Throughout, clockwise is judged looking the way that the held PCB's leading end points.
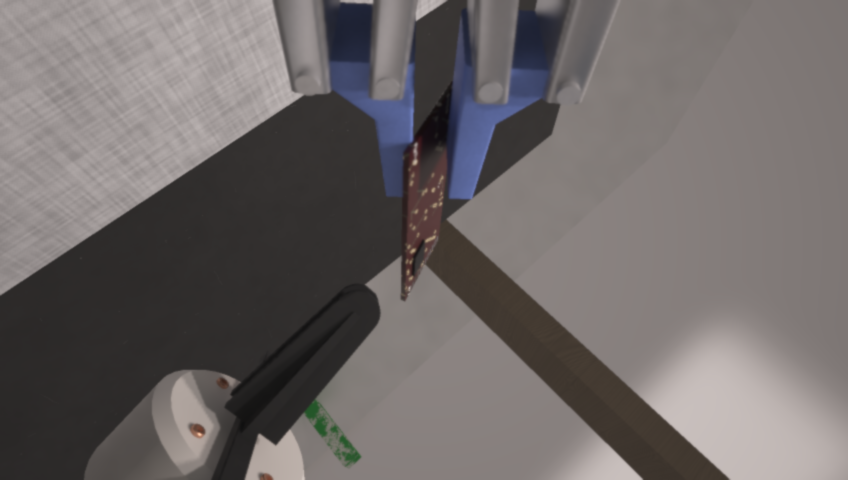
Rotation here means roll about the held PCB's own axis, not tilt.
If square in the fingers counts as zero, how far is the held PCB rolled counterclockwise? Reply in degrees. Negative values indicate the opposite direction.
-24

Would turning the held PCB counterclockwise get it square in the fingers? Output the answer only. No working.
yes
